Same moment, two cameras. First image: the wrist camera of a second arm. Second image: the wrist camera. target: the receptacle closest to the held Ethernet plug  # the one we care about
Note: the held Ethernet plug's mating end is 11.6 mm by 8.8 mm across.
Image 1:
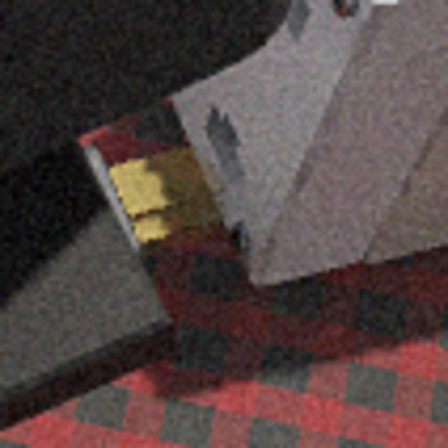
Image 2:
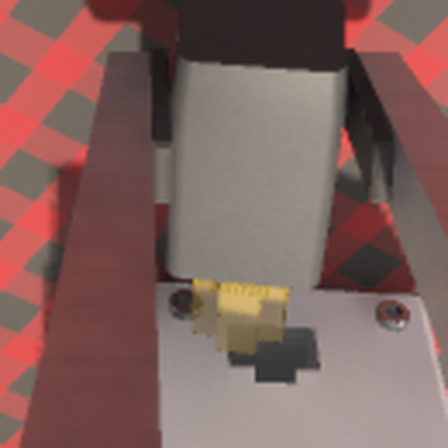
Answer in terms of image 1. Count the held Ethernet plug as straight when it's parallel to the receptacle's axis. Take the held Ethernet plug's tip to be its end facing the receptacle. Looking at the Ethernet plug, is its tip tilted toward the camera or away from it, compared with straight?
away
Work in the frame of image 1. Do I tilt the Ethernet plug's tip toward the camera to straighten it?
Yes.
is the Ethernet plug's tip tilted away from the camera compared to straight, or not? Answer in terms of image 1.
yes
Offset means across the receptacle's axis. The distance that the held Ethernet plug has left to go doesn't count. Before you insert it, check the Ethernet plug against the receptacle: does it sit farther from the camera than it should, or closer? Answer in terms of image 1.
Closer
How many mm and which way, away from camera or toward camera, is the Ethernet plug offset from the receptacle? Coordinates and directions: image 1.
2 mm toward the camera.
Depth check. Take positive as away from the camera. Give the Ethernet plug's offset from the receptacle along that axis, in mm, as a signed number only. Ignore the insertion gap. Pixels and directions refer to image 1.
-2
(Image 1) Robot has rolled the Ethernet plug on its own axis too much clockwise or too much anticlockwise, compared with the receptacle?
clockwise
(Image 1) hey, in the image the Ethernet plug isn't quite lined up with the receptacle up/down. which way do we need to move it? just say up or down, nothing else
up
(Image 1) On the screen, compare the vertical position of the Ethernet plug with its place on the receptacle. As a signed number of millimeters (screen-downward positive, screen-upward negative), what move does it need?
-5 mm
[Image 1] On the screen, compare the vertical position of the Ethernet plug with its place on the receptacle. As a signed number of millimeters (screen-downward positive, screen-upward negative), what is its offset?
+5 mm
